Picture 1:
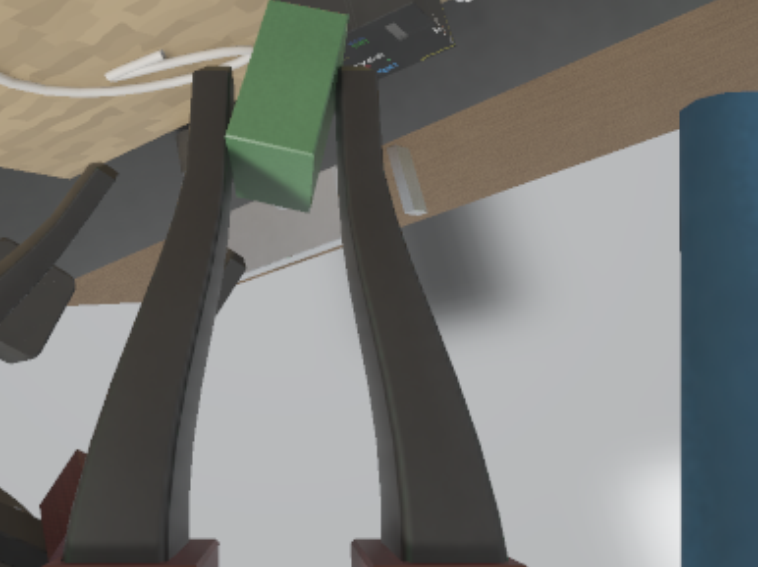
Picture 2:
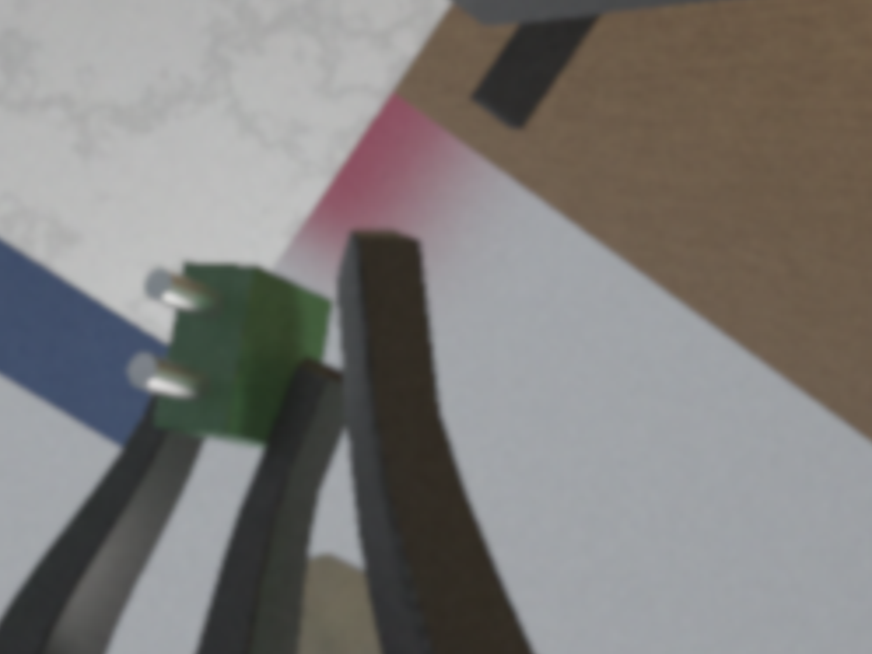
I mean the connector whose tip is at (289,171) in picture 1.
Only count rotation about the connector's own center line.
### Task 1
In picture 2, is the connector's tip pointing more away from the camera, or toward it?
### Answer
Toward
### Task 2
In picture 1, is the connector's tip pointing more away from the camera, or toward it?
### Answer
Away
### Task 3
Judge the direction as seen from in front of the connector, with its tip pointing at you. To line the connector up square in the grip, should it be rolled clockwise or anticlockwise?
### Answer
Clockwise
